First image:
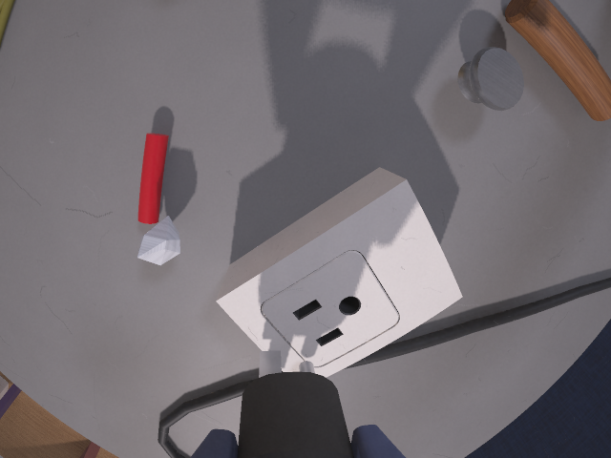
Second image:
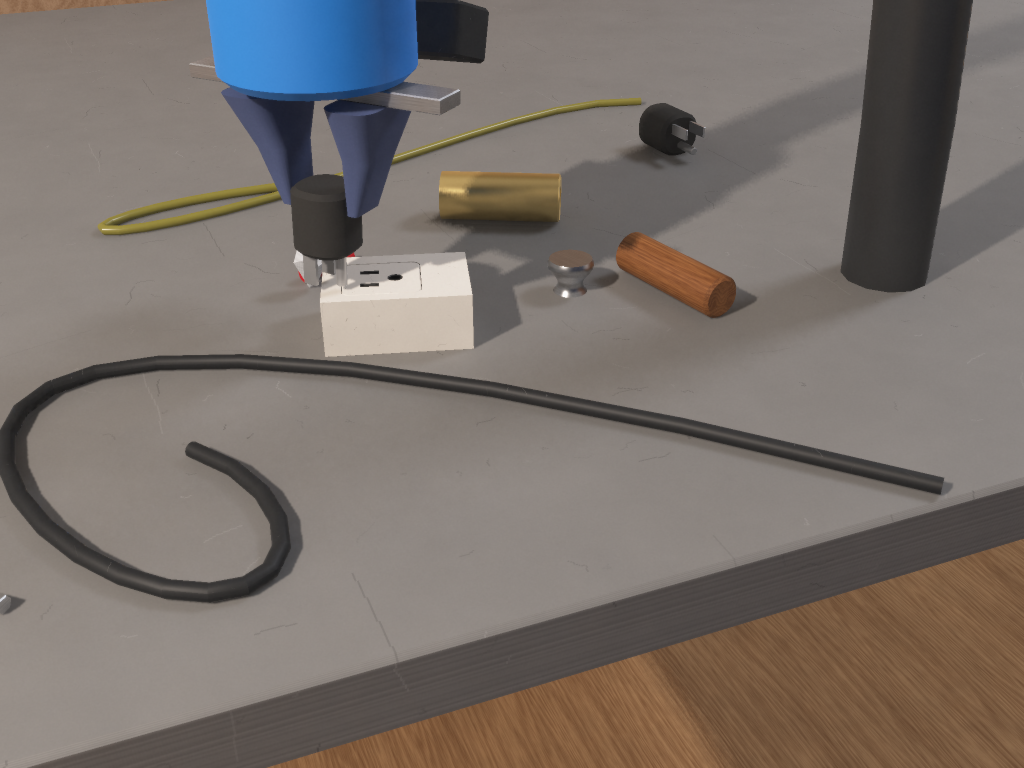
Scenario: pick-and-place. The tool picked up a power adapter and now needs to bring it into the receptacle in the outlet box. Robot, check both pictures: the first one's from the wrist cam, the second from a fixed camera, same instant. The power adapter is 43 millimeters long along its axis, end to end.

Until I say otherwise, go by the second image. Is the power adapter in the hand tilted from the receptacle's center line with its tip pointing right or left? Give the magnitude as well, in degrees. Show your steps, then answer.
Tip at [330, 281]
30 mm back along its center line: [327, 215]
If it were straight, that would be at [324, 215]
The difference has a component of 2.8 px right
At about 2.46 px/mm, that's 2.8 / 2.46 = 1.1 mm
Its rear end leans asin(1.1 / 30) = 2° that way, so its tip points left
Answer: 2° left
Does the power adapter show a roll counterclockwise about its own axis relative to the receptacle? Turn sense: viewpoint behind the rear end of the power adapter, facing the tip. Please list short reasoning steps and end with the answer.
Across its tip, its midline runs from [314, 277] to [346, 285]
Matched to the receptacle, that would run from [311, 281] to [350, 281]
So it's rolled about 33° clockwise
Answer: no
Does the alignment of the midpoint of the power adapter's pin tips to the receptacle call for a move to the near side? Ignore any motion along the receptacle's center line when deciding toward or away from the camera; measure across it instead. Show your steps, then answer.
The second image: tip at [330, 281], receptacle at [381, 278]
The first image: tip at [287, 366], receptacle at [333, 315]
Let g be the gap along the axis, d the offset away from the second image's camera, and s the offset to the right in the second image
s ≈ -21.7 mm
In the second image it looks -0.2 mm out along the axis: 0.91 g + 0.42 d + 0.01 s = -0.2
In the first image it looks 12.7 mm out along the axis: 0.57 g - 0.76 d - 0.31 s = 12.7
Solving: g = 2.7 mm, d = -5.8 mm
Answer: no
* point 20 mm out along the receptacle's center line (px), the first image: [343, 359]
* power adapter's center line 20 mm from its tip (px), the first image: [291, 413]
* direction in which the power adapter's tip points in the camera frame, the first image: [-0.08, -0.30, 0.95]
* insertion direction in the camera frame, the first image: [-0.05, -0.32, 0.95]
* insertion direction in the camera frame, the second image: [0.01, 0.87, 0.50]
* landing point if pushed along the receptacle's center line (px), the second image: [331, 287]
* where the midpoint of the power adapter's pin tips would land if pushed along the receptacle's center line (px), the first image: [287, 360]
